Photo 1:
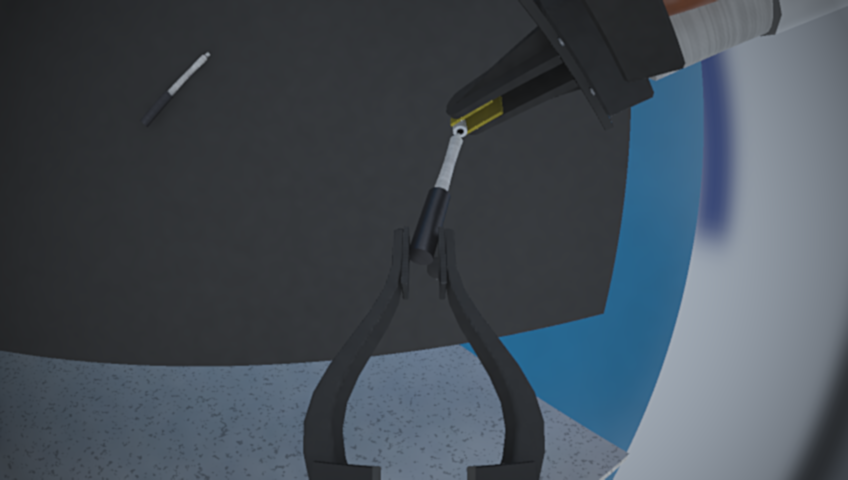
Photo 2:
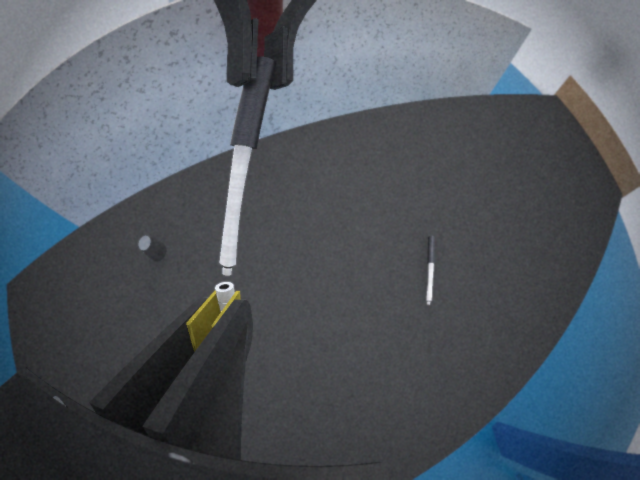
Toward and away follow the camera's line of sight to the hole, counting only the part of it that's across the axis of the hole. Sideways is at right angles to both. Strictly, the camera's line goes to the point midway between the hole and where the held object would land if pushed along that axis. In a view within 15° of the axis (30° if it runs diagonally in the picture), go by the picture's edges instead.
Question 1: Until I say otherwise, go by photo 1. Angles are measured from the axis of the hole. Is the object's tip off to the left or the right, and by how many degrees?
The right, 13°

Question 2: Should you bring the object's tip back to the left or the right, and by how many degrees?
The left, 13°

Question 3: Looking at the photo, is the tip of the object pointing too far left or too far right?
It's pointing too far right.

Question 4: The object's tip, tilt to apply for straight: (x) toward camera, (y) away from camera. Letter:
x

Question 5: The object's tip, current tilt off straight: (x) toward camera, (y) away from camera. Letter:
y

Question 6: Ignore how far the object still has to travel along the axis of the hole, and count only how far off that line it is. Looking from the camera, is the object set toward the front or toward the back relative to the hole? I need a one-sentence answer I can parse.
It is set toward the front.

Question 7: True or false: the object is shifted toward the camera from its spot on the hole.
True

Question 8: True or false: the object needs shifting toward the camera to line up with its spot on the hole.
False

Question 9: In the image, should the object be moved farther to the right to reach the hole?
Yes
